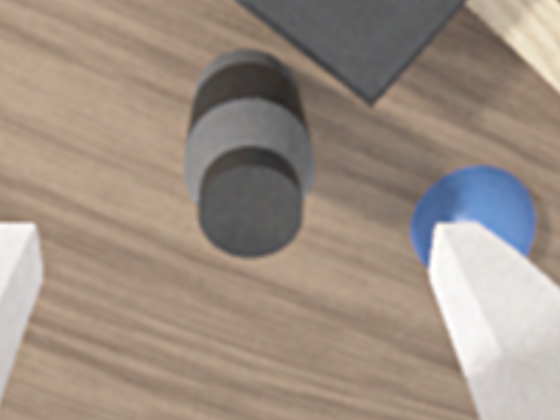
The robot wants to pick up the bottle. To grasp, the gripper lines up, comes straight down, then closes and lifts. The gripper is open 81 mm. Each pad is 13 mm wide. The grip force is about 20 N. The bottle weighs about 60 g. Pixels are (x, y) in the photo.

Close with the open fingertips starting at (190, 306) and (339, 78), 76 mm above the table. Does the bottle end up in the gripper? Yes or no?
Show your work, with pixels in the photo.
Way in: clear.
The fingers overlap it by 7 mm from their tips.
Width at the pads: 27 mm
Once gripped, the pads press on it head-on.
Weight: about 60 g
Center of mass: (248, 142), 3 mm horizontally from the middle of where it's gripped
The pads can hold that.
Answer: Yes
